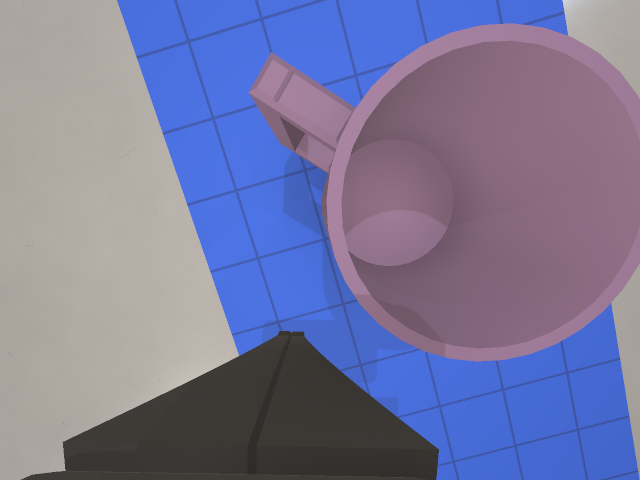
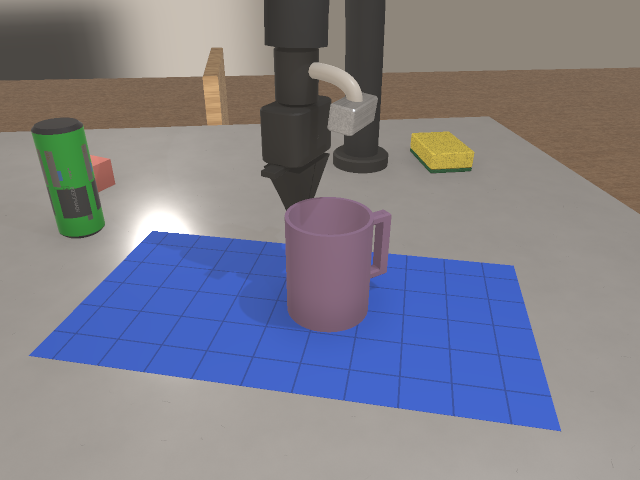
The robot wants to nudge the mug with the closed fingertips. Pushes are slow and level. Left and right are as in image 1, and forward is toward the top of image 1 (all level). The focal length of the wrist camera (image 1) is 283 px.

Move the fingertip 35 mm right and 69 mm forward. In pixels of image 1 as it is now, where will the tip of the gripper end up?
(375, 181)

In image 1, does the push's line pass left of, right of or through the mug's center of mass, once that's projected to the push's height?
Left of it

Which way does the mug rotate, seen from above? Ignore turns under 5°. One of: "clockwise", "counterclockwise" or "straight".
clockwise

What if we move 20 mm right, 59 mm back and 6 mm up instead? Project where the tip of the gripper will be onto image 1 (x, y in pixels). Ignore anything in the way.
(336, 477)

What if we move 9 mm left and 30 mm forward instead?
(269, 275)
